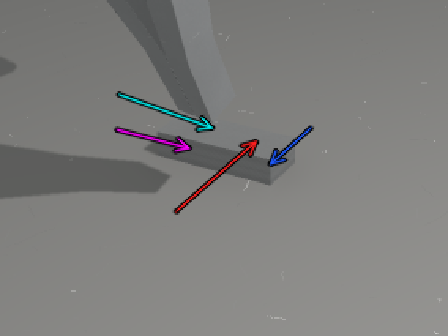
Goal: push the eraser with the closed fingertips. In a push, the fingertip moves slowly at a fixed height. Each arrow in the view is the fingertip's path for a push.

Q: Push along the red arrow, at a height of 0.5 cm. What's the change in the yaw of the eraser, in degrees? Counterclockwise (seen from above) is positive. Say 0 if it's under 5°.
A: 35
